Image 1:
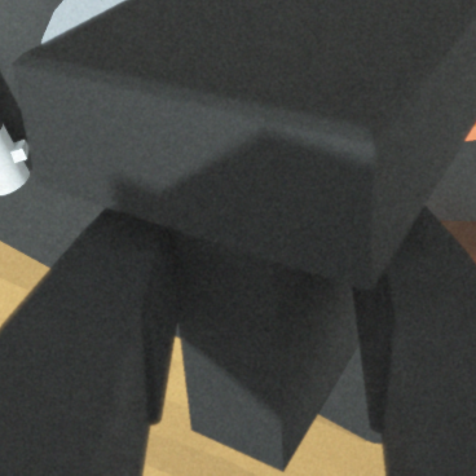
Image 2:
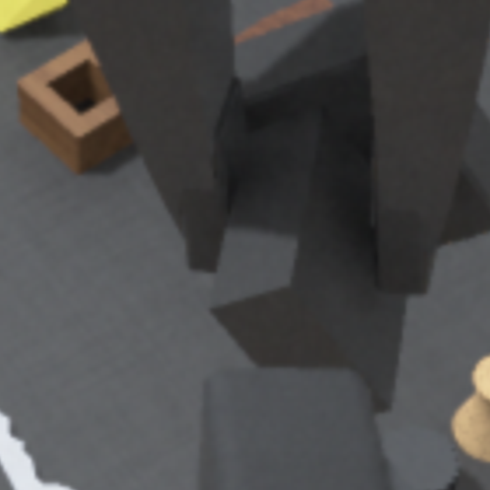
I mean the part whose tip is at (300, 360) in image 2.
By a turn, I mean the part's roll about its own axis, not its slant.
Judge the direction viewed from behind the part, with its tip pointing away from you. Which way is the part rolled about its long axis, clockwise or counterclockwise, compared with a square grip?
Clockwise
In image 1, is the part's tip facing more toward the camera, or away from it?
Away
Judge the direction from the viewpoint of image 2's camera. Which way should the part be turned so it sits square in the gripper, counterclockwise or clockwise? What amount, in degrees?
Clockwise, 28 deg
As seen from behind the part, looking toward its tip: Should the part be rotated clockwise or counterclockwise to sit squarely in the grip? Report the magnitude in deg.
Counterclockwise, 28 deg
